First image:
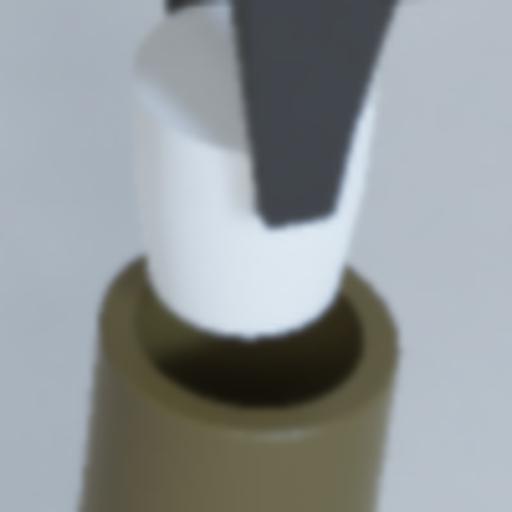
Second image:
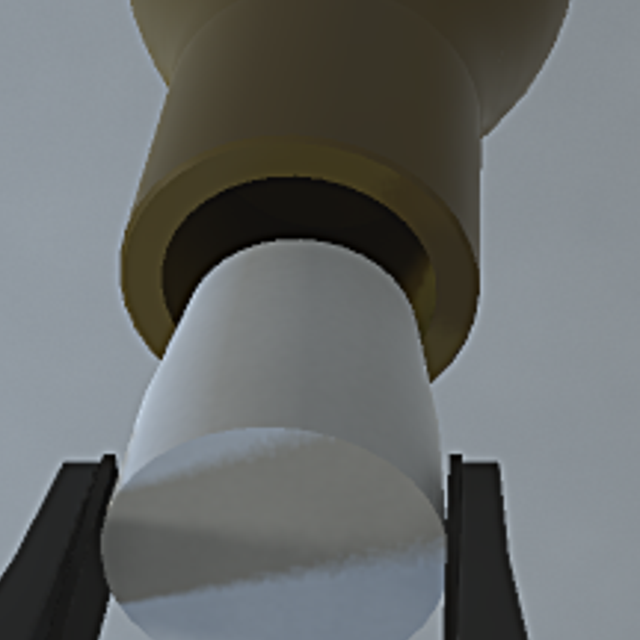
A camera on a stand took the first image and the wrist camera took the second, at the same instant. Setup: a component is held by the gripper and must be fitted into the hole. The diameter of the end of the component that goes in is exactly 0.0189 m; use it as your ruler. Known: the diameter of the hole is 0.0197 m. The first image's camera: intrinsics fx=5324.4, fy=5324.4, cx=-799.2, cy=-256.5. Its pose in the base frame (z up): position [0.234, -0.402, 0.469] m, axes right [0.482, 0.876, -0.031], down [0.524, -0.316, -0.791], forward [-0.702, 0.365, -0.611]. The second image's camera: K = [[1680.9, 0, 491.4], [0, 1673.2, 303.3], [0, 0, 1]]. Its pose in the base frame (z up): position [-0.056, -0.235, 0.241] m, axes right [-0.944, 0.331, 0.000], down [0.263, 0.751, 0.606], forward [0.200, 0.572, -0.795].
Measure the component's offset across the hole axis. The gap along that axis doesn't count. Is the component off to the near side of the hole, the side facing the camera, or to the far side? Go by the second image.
near
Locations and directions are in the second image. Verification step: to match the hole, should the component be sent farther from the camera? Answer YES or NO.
YES
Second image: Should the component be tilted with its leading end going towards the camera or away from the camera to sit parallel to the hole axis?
towards
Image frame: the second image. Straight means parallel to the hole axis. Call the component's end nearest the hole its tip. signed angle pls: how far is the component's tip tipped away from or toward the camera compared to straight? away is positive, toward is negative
+2°
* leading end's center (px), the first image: (243, 270)
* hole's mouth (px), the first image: (249, 329)
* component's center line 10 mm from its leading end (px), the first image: (248, 183)
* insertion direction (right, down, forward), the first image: [0.03, 0.79, 0.61]
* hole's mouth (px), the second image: (299, 290)
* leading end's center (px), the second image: (302, 336)
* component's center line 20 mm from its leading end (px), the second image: (278, 536)
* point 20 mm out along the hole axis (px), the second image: (270, 482)
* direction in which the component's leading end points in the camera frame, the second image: [-0.02, -0.57, 0.82]
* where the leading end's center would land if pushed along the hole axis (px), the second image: (309, 281)
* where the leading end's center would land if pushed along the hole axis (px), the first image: (236, 324)
